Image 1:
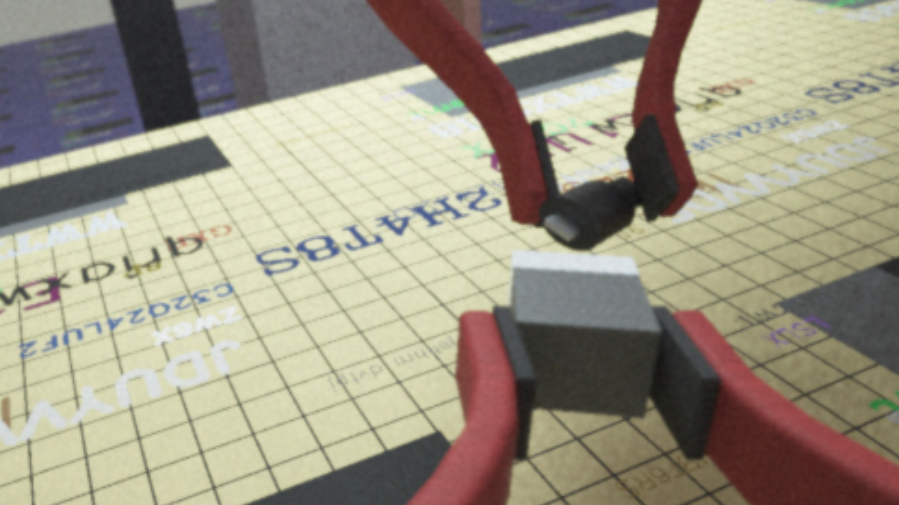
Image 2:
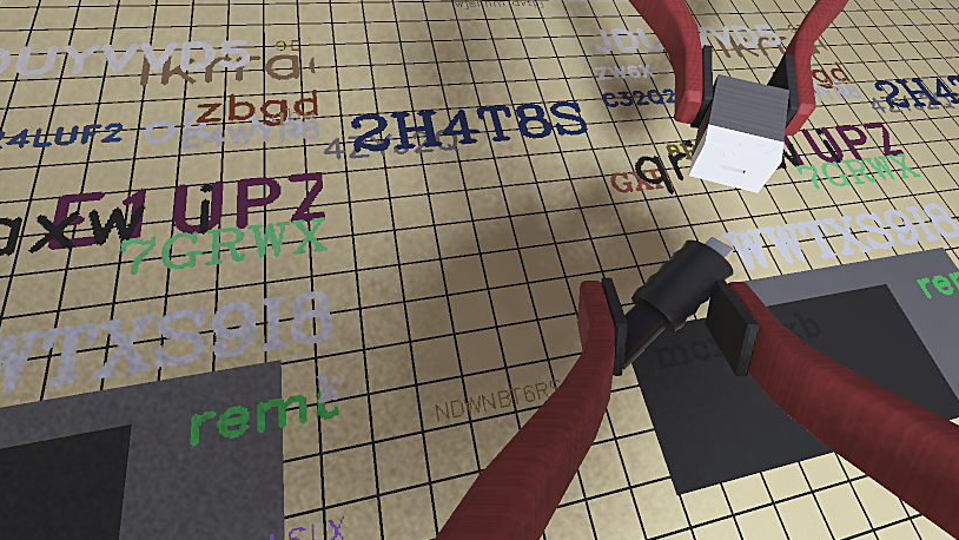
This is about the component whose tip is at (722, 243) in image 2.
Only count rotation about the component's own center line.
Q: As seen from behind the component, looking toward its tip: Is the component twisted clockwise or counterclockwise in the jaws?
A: counterclockwise
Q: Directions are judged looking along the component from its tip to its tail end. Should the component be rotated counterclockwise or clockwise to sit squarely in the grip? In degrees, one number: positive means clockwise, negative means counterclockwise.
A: -25
